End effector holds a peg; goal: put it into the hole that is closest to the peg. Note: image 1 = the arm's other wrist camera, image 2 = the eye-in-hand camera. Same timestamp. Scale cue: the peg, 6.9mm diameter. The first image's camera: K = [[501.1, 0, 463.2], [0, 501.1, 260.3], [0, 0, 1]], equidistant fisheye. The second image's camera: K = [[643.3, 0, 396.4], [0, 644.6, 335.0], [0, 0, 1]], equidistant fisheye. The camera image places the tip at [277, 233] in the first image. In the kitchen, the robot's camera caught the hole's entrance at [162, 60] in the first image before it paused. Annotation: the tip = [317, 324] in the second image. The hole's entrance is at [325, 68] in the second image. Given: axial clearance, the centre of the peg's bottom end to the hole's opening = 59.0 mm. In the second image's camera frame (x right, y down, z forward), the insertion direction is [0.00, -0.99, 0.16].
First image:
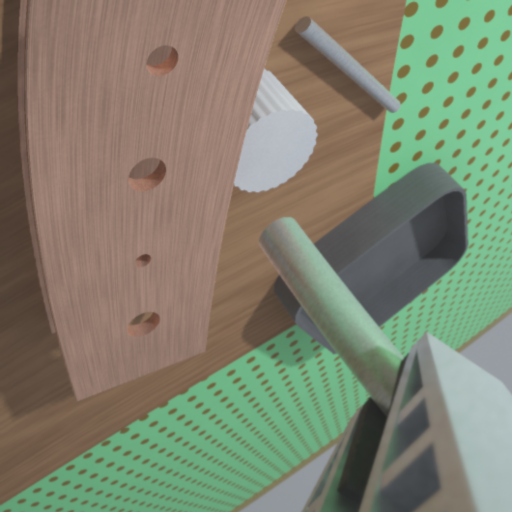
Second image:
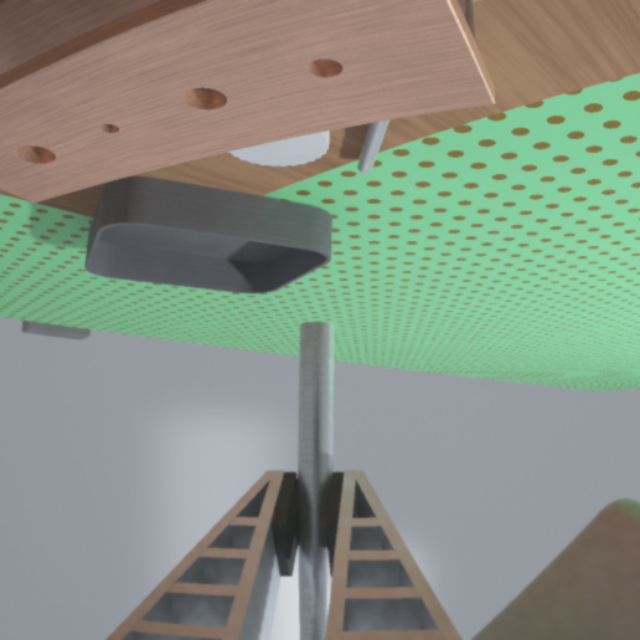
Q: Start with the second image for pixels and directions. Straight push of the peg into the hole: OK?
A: Yes. It's lined up and straight, so slide it straight in.
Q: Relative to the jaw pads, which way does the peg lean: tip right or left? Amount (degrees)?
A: Right, 1.2°
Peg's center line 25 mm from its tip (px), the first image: [370, 356]
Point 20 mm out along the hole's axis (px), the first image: [189, 105]
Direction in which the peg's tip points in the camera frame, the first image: [-0.65, -0.70, 0.30]
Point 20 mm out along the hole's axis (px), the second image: [321, 145]
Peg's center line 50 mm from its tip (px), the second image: [316, 577]
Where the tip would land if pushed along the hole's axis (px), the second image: [327, 68]
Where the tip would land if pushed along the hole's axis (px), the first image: [163, 59]
